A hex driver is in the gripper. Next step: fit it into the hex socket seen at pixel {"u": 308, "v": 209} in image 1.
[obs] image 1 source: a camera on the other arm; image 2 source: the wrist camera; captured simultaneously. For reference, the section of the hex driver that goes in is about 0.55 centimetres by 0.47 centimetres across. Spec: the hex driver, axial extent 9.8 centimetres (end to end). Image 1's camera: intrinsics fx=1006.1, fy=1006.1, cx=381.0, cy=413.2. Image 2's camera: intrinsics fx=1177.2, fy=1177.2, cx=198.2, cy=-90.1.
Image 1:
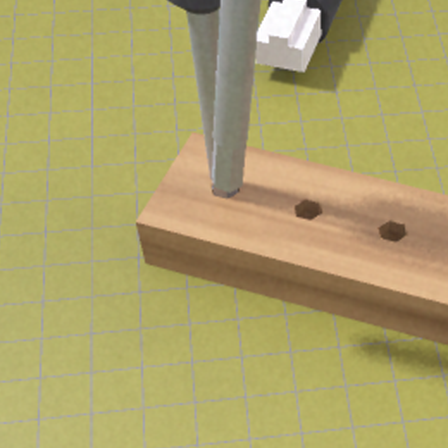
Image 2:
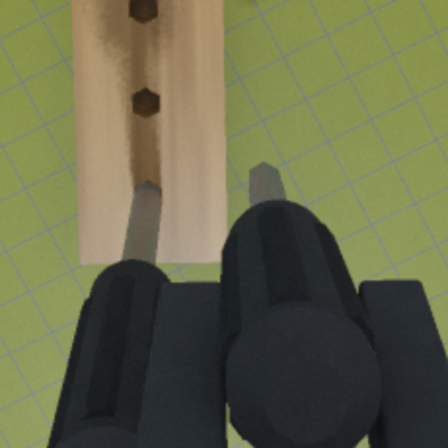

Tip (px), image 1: (227, 181)
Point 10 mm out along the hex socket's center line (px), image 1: (306, 170)
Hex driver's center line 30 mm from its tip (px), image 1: (238, 31)
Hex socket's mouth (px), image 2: (145, 103)
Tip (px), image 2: (264, 177)
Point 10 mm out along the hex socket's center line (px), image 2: (142, 119)
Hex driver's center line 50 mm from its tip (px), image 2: (278, 252)
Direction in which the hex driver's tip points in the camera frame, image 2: [0.02, 0.05, 1.00]
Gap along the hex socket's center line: 23 mm
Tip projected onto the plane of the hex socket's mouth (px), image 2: (258, 136)
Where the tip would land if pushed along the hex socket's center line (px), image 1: (238, 274)

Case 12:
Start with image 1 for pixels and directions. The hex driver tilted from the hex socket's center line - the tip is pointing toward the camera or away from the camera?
Away

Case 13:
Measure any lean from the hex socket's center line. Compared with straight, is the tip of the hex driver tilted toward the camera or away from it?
The tip is tilted 3.0° away from the camera.

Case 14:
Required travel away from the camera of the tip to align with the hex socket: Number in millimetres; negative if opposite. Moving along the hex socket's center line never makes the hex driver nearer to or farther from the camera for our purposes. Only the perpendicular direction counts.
+16

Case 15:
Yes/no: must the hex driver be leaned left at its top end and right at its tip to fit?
yes

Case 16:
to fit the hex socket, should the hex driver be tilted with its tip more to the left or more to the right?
right

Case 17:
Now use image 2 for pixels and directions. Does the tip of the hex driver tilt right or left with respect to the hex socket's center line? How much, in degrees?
Right, 1.0 degrees

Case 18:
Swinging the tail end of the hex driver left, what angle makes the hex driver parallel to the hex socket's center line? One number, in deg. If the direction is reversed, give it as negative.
-1.0
